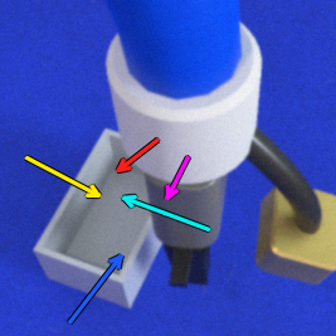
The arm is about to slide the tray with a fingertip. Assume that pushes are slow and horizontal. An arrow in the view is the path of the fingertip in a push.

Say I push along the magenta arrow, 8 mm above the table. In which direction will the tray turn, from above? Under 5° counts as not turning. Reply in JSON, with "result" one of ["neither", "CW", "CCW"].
{"result": "CW"}

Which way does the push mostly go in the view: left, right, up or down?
down
